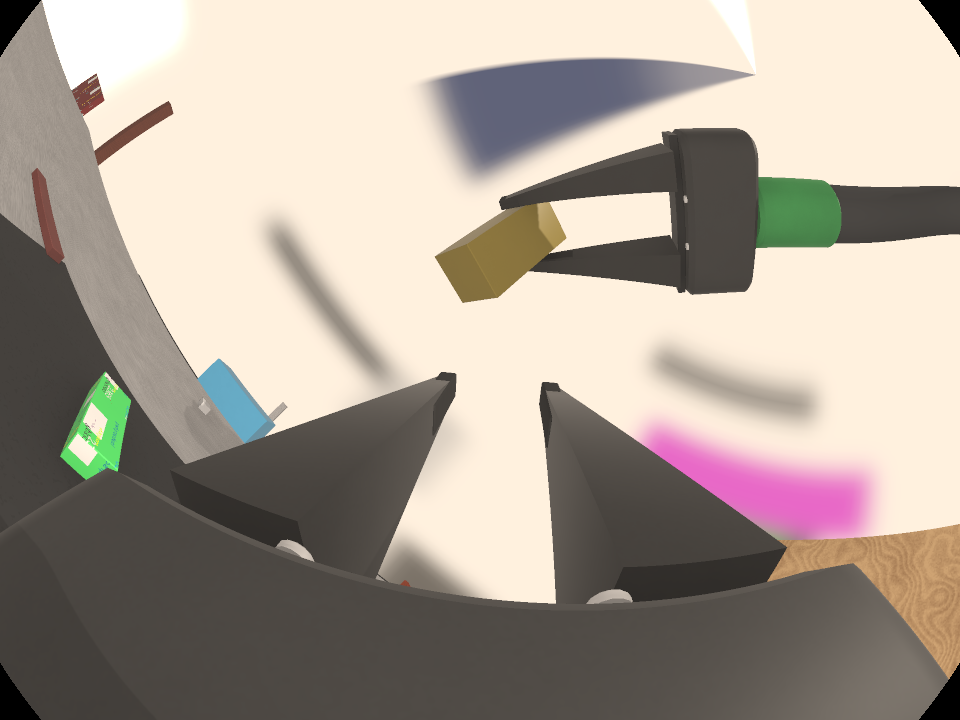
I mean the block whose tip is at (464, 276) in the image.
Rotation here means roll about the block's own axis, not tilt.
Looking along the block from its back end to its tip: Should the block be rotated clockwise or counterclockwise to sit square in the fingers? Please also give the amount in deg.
16° counterclockwise
